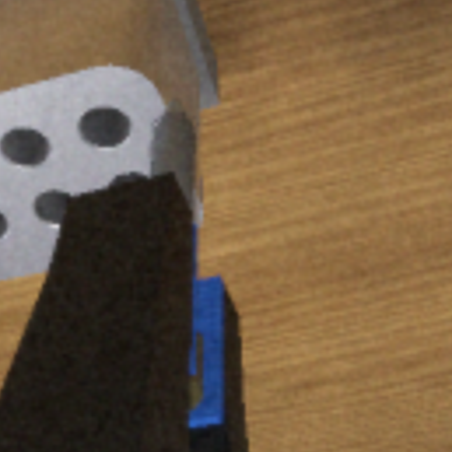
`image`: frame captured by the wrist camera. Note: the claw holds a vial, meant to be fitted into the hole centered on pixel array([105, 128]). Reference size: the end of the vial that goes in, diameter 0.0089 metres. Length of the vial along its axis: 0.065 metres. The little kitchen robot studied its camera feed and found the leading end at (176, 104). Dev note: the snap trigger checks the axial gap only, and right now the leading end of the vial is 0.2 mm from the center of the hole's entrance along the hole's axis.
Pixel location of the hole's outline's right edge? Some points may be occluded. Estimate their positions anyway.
(130, 130)
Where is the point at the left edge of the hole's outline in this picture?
(79, 127)
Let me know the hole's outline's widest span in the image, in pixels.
51 px
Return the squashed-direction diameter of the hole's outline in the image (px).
40 px
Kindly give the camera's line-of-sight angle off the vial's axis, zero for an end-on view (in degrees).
37°
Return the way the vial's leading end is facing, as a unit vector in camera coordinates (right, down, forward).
[0.06, -0.69, 0.72]
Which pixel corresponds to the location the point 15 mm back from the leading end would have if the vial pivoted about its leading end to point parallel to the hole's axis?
(175, 153)
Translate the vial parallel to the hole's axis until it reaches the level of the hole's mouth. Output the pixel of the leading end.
(176, 103)
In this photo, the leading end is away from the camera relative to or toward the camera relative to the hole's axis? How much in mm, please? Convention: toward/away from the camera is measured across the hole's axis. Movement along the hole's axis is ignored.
toward, 7.2 mm
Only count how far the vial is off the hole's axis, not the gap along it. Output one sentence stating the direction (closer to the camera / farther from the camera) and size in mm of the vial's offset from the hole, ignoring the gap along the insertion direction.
The vial is 7.2 mm closer to the camera.
